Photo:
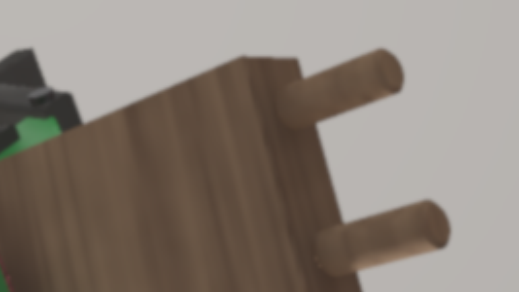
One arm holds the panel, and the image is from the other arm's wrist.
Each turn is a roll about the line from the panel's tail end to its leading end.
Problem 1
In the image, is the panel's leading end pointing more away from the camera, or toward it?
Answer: toward
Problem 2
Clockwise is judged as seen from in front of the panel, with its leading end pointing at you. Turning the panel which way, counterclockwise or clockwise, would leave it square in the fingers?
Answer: counterclockwise
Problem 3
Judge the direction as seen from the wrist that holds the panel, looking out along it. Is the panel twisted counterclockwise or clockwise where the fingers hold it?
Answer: counterclockwise
